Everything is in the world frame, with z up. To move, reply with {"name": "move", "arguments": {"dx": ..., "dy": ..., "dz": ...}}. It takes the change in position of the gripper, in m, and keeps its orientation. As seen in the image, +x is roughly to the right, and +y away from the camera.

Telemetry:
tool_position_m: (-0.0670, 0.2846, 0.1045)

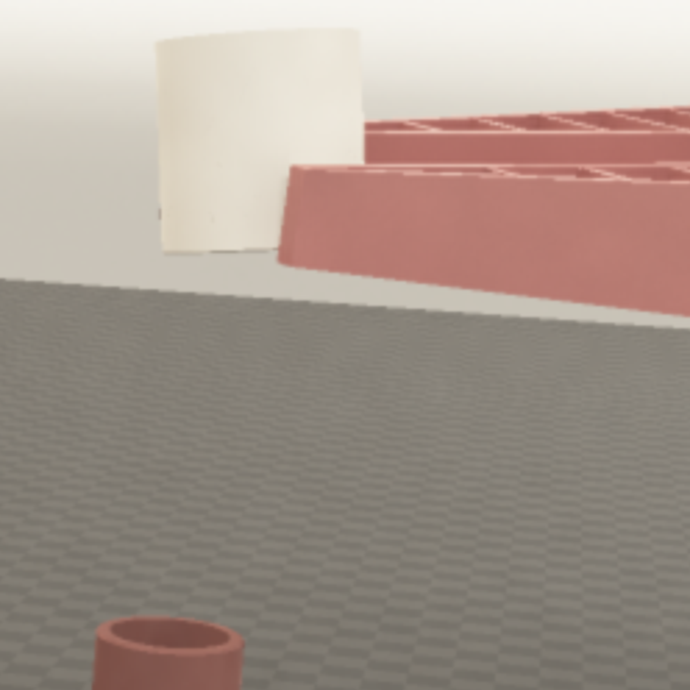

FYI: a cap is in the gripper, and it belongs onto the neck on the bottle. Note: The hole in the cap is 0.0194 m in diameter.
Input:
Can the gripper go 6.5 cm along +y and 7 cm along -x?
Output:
{"name": "move", "arguments": {"dx": -0.0700, "dy": 0.0650, "dz": 0.0000}}
